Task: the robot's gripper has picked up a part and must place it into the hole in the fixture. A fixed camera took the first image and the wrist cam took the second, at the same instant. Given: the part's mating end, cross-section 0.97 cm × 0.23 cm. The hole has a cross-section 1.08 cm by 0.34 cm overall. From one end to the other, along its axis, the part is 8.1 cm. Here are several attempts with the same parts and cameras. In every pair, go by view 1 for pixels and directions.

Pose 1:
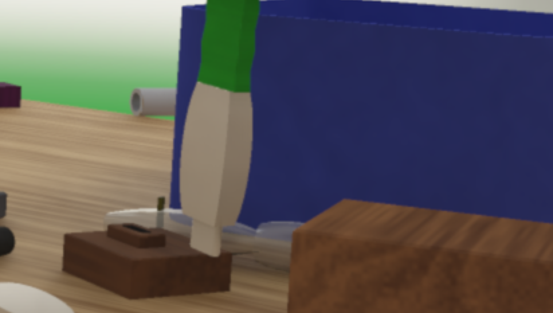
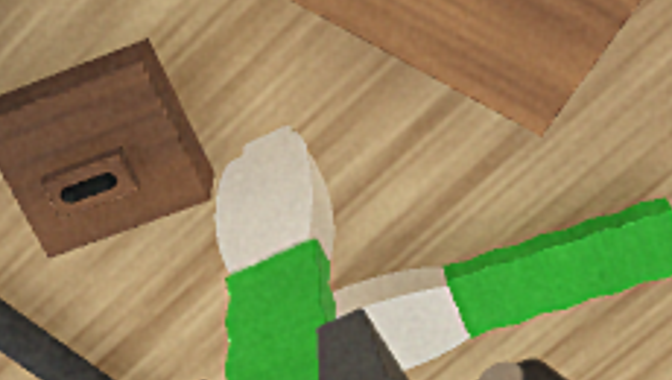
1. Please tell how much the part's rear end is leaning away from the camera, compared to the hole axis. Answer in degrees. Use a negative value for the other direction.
-3
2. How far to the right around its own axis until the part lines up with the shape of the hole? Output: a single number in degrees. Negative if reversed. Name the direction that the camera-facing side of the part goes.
-3

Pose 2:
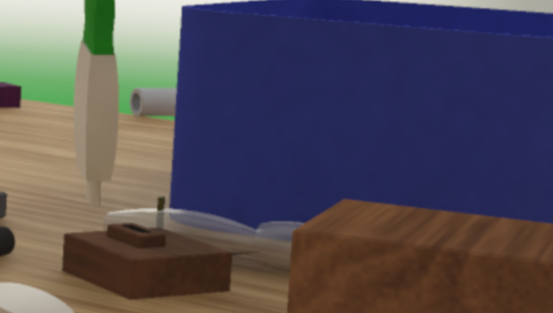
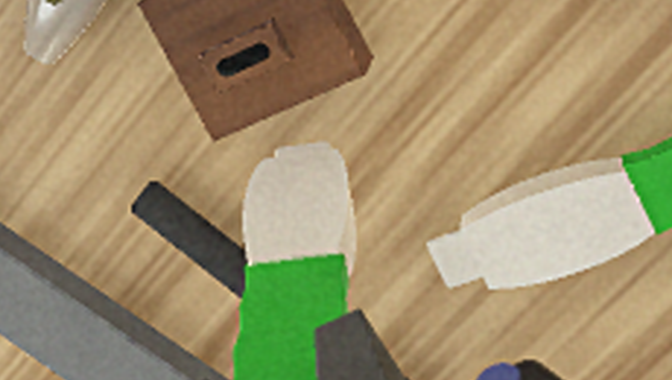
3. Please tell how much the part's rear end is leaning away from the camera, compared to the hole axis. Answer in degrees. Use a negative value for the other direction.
-11
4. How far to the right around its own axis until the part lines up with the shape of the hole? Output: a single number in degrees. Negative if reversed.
20

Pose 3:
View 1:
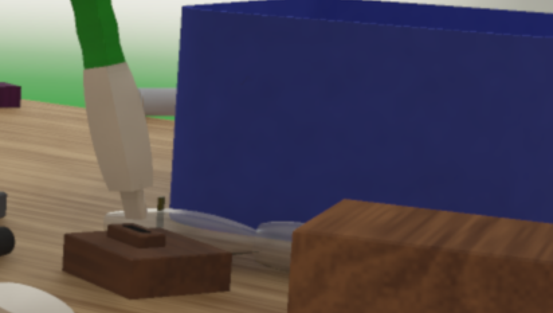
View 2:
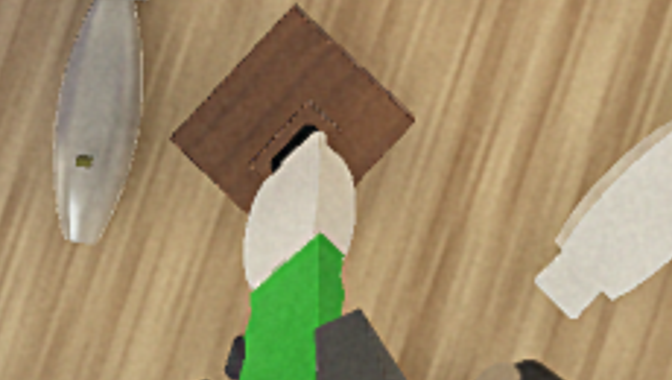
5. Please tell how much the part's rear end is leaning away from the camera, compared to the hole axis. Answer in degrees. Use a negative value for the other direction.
3
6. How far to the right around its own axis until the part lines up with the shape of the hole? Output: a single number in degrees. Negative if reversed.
3

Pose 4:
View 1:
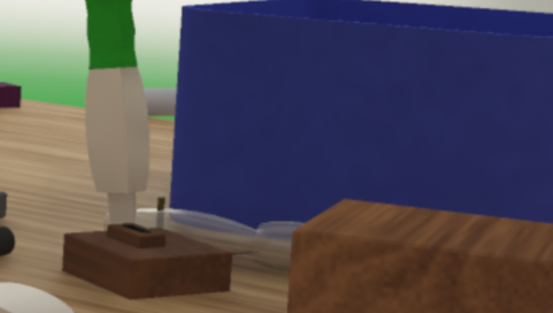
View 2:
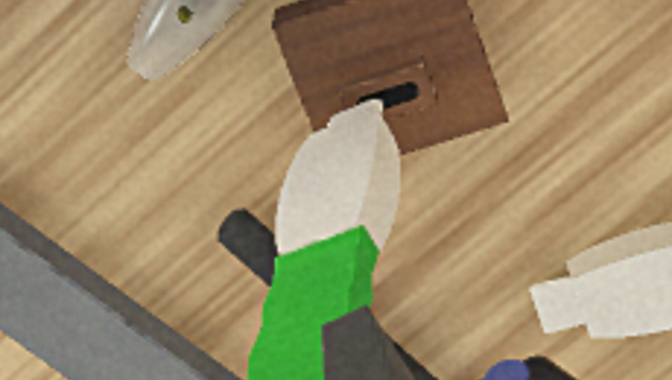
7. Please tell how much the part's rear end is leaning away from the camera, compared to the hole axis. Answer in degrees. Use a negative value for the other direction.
5
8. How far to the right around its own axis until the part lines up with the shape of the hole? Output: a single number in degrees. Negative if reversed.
-9

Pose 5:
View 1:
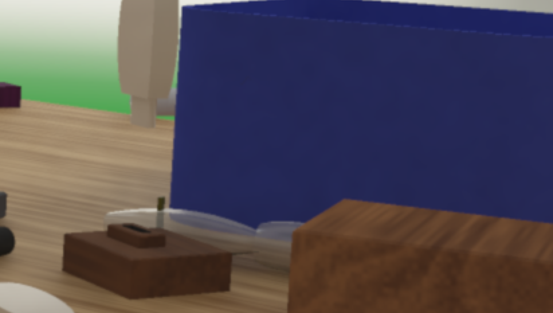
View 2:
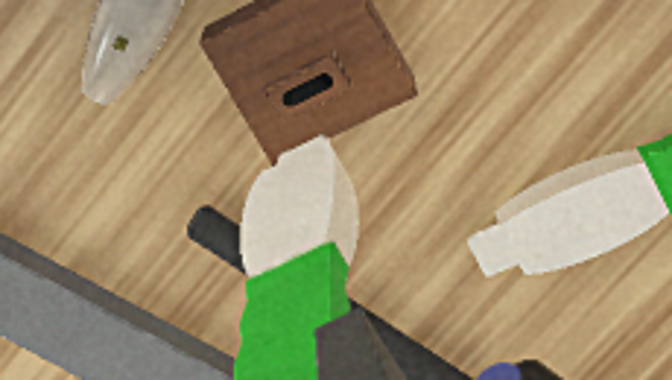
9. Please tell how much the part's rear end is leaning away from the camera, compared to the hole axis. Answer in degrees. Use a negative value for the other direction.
0
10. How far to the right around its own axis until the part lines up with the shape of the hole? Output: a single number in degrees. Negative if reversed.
0
